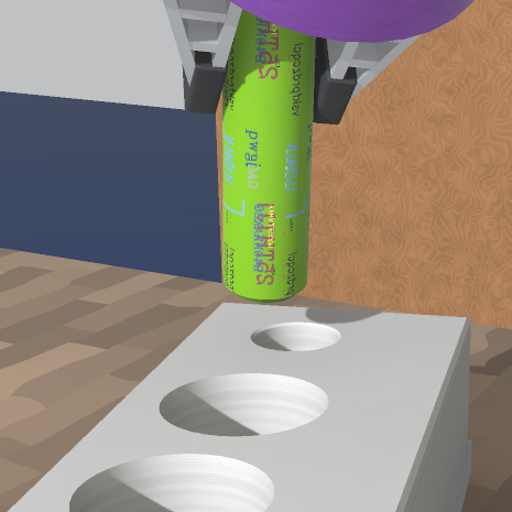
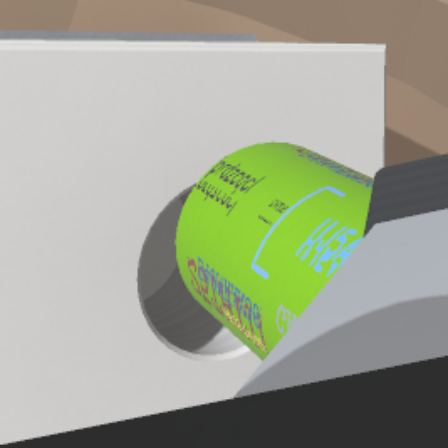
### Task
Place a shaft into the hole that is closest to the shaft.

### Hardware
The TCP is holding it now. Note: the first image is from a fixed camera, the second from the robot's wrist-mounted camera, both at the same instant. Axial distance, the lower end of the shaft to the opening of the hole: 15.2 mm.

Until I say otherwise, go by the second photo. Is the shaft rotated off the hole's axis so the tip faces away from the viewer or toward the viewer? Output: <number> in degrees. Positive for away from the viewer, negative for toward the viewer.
8
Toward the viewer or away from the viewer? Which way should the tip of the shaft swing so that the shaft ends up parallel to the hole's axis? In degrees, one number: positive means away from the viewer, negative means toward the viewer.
-8
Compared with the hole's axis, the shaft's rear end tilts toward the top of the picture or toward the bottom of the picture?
Down
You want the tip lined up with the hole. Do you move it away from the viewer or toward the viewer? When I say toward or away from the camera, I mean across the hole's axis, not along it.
Away
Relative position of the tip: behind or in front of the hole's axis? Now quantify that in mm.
6 mm in front
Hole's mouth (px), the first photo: x=296, y=336
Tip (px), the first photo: x=265, y=286
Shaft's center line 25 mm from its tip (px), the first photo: x=266, y=202
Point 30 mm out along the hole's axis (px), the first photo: x=294, y=231
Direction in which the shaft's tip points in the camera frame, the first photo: [-0.10, 0.86, 0.49]
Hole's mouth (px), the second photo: x=224, y=267
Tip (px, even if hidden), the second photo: x=262, y=230
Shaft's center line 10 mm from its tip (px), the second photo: x=293, y=250
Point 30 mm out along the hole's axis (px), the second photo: x=356, y=307
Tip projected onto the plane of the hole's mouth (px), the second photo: x=201, y=215
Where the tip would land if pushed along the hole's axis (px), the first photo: x=266, y=338
